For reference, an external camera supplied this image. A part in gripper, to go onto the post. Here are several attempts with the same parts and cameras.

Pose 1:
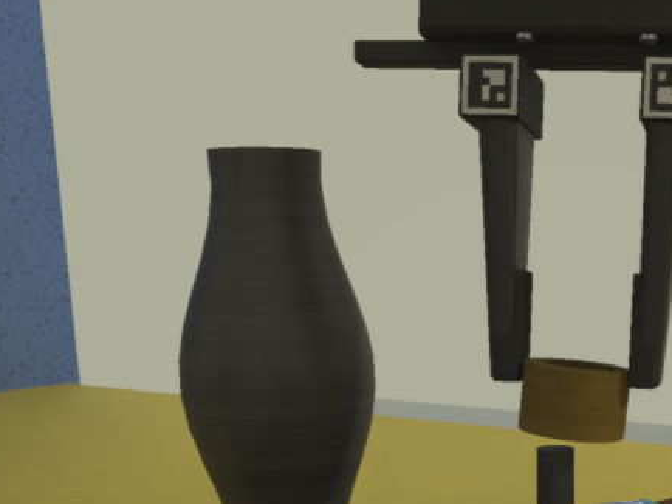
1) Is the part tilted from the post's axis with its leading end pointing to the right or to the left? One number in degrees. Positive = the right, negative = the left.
-6.4
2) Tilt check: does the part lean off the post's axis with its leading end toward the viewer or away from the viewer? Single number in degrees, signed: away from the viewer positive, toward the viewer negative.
-0.7
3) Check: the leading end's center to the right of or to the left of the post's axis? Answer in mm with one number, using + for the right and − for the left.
4.7
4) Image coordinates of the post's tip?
[555, 448]

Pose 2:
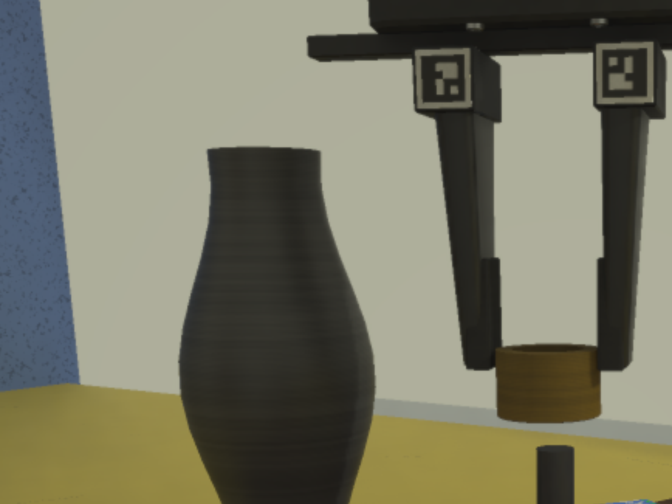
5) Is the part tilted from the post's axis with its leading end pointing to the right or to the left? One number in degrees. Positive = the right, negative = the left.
0.2
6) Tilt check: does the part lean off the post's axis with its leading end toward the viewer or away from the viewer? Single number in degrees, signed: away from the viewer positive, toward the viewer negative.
-0.1
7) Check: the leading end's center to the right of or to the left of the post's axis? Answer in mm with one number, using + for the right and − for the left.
-1.7
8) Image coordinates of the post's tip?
[555, 448]

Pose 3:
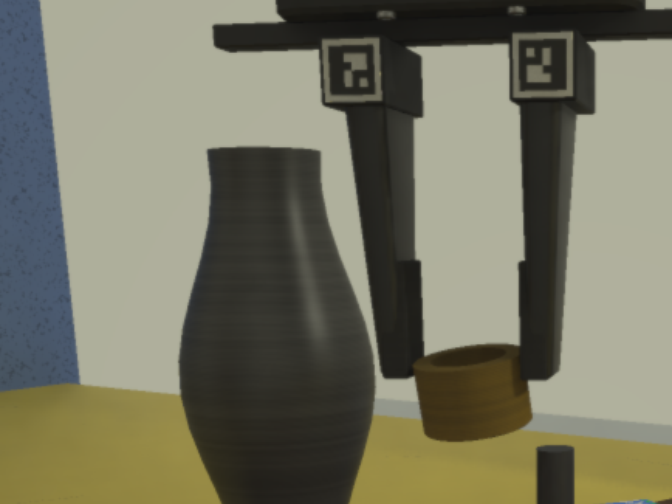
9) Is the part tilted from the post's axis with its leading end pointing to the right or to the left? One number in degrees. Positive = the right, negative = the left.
6.9
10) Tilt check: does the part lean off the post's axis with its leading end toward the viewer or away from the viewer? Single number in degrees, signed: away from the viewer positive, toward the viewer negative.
6.3
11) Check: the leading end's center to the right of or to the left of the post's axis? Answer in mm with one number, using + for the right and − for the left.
-22.2
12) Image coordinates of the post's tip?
[555, 448]

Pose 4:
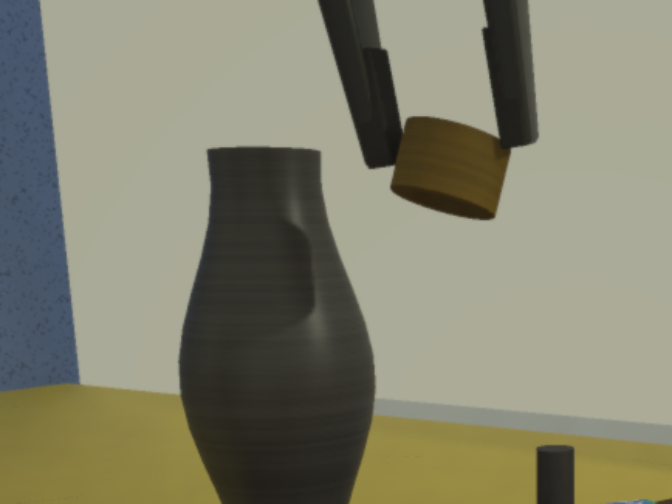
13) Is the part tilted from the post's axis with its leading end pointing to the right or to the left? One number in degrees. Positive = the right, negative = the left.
-14.8
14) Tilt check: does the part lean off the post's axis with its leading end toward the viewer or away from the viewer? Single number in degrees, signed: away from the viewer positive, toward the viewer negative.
-9.3
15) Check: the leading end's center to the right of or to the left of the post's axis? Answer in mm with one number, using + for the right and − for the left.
-31.5
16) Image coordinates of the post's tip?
[555, 448]

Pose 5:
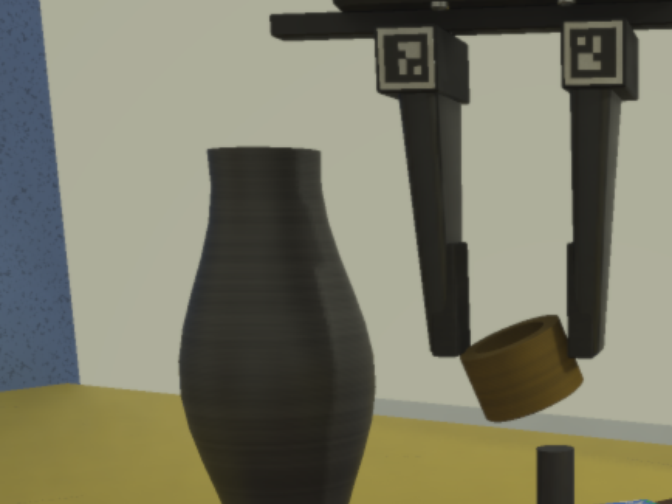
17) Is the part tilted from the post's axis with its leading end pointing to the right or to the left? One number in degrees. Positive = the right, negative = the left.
21.2
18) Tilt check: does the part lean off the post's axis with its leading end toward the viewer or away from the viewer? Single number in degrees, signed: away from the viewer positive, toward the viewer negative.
7.6
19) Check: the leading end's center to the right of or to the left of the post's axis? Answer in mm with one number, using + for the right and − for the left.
-5.9
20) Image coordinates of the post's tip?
[555, 448]

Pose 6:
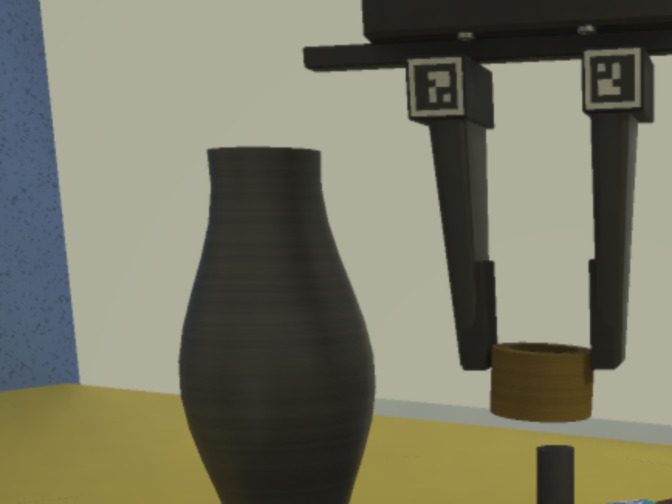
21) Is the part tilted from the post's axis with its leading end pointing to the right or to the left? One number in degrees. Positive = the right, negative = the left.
-3.4
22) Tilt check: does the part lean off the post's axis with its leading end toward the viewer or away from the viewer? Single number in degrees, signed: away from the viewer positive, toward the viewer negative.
0.8
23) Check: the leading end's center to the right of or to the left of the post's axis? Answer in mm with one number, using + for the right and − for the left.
-4.3
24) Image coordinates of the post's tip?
[555, 448]

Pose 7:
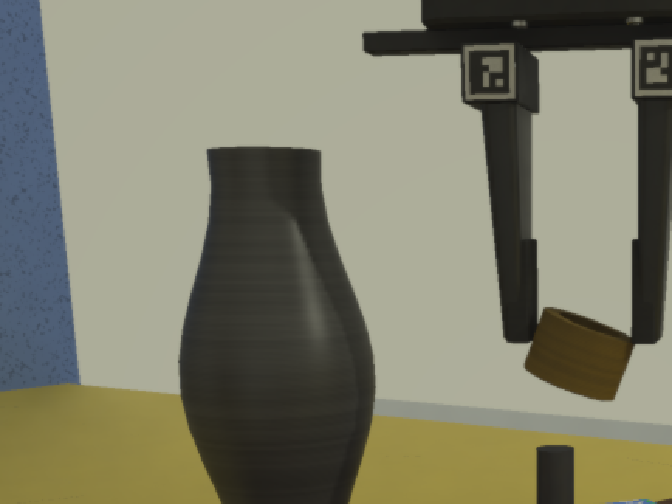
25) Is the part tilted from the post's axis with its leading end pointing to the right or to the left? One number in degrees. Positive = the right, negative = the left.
-20.4
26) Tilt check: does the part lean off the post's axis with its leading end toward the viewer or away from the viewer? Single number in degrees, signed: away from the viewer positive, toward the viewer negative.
3.4
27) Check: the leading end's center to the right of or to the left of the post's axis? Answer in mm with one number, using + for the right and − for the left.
4.5
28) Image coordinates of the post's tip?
[555, 448]

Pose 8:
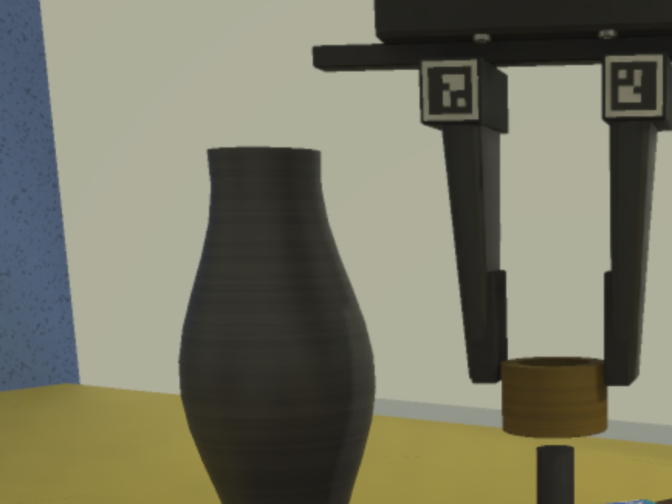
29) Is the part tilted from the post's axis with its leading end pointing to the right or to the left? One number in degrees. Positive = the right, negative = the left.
0.0
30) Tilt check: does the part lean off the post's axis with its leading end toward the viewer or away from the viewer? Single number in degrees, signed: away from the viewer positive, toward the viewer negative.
0.0
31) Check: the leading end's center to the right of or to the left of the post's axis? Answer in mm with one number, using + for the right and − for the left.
0.0
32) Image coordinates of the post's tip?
[555, 448]
